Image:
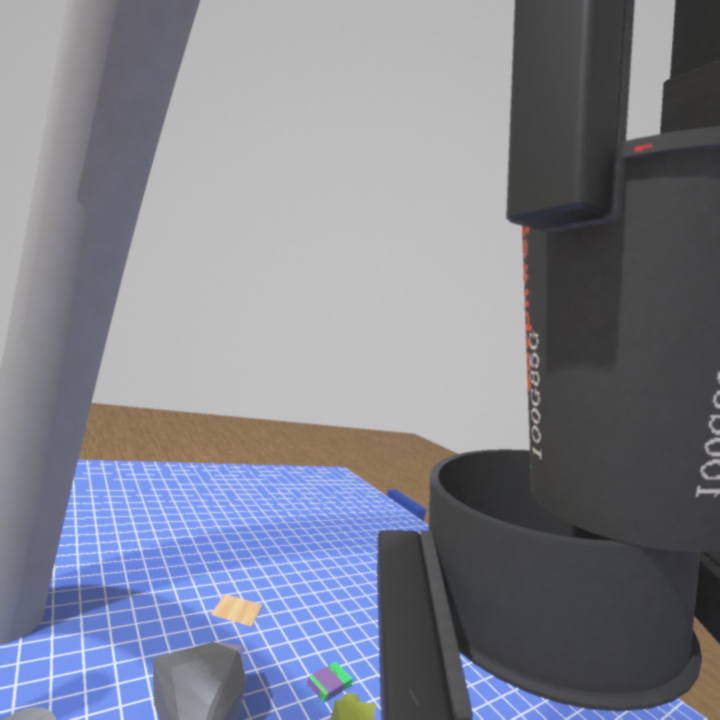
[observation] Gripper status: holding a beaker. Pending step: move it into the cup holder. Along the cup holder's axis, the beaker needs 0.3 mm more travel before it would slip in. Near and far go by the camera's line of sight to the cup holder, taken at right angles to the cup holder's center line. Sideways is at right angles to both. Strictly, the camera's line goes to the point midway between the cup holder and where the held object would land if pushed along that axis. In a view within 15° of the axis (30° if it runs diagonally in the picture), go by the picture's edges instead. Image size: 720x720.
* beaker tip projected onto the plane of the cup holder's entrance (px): (625, 506)
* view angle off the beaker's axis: 70°
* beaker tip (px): (625, 504)
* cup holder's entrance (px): (550, 484)
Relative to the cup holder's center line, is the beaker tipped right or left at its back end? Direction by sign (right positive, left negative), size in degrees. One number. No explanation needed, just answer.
+1
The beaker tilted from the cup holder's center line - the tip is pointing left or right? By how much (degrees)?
left, 1°
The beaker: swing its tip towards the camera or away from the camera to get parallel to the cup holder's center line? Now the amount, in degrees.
0°
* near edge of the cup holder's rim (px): (537, 530)
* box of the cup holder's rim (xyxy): [438, 451, 690, 540]
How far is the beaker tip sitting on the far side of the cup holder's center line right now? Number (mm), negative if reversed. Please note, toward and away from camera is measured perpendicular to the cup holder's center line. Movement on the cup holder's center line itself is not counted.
-4.5
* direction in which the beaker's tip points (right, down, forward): [-0.02, 0.99, 0.10]
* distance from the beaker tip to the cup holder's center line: 13.3 mm
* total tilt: 1°
